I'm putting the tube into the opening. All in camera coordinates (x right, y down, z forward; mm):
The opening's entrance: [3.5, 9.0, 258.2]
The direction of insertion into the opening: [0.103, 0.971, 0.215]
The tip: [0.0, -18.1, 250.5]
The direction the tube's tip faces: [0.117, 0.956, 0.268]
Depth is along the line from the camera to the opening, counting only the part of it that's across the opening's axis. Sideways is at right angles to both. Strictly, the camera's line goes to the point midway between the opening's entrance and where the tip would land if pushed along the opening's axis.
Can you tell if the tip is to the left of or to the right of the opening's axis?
left

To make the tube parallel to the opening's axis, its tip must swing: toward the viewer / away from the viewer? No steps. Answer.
toward

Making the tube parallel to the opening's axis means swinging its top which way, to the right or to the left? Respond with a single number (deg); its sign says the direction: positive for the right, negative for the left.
0.9

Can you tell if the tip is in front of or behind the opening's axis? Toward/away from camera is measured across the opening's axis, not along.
in front
